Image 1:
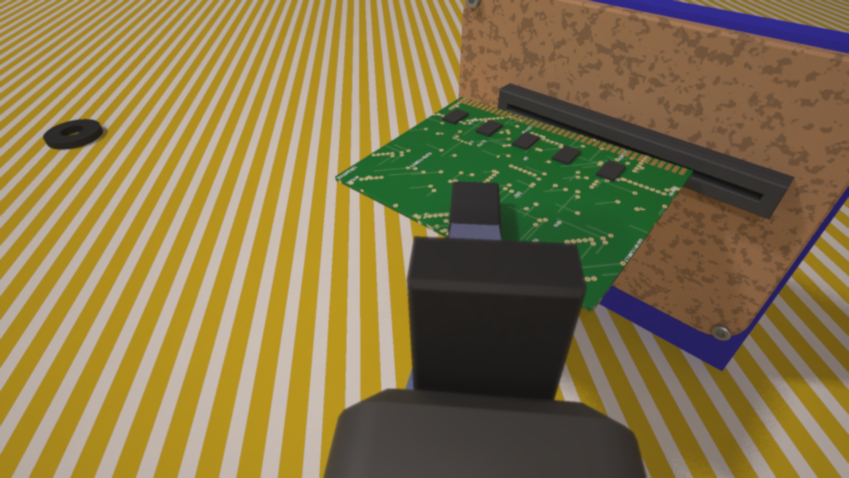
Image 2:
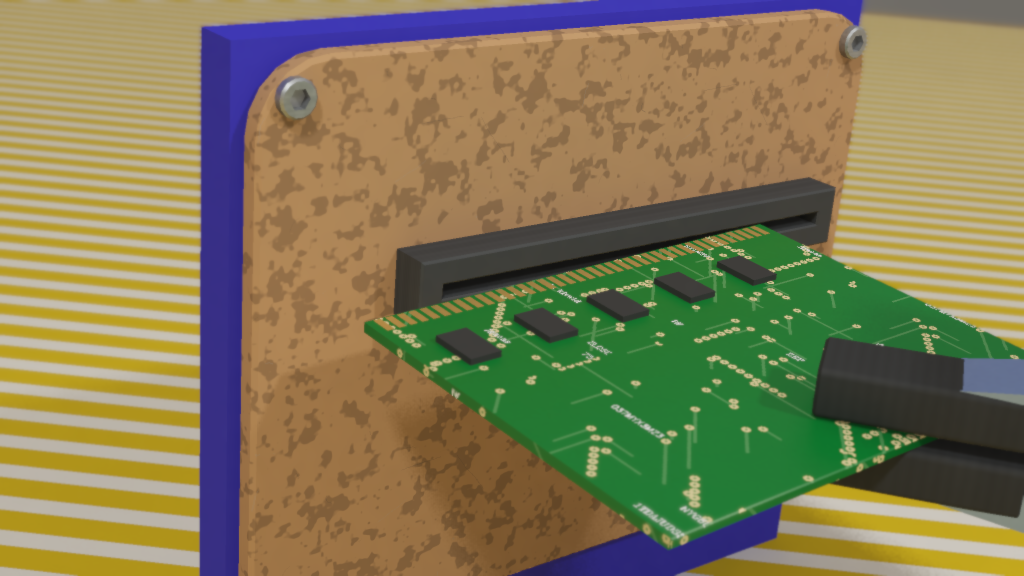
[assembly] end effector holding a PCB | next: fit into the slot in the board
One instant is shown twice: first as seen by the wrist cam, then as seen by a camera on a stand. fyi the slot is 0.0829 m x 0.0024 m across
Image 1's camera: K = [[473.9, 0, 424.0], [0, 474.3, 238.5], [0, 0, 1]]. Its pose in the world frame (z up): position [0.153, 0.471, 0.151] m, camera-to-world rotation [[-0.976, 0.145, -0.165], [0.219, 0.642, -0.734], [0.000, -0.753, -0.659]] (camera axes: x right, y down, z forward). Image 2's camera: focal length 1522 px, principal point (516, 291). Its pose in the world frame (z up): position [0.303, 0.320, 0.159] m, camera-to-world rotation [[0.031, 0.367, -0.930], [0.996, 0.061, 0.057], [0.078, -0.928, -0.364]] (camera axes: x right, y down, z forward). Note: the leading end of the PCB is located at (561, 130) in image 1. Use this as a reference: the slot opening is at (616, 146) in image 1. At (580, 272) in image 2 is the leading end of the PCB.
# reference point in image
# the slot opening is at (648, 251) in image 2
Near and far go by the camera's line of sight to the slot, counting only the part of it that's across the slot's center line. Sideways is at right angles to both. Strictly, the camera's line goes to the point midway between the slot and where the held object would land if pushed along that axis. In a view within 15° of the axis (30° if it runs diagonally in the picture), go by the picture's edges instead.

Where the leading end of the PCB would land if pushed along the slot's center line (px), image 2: (567, 265)
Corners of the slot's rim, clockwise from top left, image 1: (510, 104), (758, 193), (754, 200), (509, 110)
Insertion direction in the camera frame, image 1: [0.67, -0.49, 0.56]
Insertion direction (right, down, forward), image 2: [-0.60, -0.33, 0.73]
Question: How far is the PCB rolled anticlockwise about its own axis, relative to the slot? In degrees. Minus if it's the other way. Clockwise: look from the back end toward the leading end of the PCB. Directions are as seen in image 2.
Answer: +1
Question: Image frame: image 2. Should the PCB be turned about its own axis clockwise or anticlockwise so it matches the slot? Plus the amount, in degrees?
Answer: 1 deg clockwise
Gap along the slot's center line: 3 mm
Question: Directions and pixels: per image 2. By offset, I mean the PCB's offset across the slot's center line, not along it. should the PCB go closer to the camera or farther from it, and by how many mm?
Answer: farther from the camera, 16 mm
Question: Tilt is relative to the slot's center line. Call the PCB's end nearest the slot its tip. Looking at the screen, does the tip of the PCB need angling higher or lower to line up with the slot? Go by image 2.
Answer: Lower
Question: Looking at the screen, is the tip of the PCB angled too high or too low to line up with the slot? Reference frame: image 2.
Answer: Too high
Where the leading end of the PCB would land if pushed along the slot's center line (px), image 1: (566, 126)
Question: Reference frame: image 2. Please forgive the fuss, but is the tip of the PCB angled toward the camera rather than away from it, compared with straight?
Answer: Yes
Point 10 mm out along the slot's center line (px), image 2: (689, 271)
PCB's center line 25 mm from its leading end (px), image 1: (521, 165)
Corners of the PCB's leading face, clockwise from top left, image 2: (374, 318), (751, 225), (750, 234), (374, 328)
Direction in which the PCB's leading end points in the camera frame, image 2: [-0.62, -0.38, 0.69]
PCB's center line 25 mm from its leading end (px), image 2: (691, 335)
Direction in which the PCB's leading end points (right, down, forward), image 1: [0.64, -0.54, 0.54]
